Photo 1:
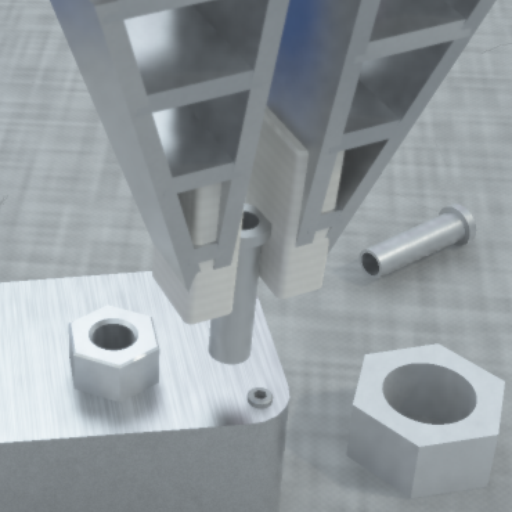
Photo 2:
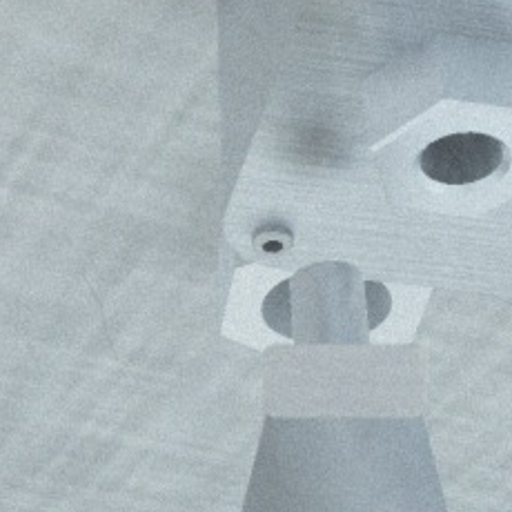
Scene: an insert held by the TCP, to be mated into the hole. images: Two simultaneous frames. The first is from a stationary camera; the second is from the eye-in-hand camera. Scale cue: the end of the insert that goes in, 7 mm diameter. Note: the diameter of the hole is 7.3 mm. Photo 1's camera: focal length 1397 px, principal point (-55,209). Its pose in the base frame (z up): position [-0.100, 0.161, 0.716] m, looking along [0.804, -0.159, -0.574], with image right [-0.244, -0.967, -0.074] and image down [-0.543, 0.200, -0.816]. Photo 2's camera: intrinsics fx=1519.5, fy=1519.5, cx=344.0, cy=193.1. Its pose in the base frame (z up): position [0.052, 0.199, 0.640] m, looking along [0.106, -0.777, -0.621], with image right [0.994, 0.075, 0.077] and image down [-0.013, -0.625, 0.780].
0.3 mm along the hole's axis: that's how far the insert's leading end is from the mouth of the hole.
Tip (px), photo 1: (229,350)
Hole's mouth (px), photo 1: (113,334)
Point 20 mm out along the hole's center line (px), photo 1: (112,241)
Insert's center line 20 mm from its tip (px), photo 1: (238,255)
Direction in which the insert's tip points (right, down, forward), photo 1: [0.04, 0.82, 0.56]
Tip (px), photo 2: (326,281)
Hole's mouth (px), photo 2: (462,164)
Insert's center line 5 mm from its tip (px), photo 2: (330,326)
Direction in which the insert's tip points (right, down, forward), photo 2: [-0.08, -0.80, 0.59]
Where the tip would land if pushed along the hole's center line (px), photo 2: (326,279)
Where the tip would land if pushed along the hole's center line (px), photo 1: (229,352)
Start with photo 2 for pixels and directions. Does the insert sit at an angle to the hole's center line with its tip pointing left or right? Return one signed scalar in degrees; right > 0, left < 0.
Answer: 0
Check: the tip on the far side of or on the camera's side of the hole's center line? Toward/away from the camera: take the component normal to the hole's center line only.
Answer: Far side
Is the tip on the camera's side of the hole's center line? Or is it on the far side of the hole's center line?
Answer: Far side
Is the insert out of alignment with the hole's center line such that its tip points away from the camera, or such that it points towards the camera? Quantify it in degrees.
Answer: Towards, 2 degrees
